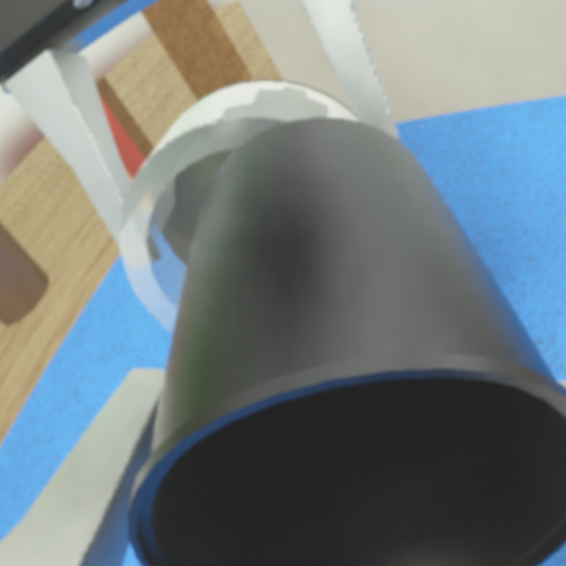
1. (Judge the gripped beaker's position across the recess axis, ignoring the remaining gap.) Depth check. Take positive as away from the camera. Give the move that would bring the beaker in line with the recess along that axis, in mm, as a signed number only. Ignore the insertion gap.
+12.6
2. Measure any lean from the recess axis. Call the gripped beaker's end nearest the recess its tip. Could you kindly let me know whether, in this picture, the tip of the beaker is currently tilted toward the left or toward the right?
The tip is tilted toward the left.
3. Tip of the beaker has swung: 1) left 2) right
1
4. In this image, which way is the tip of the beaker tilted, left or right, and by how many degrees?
Left, 6.4 degrees
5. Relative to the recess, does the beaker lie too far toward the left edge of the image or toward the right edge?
It lies too far toward the right edge.
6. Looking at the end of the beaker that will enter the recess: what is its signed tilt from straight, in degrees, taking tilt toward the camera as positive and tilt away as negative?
2.3°
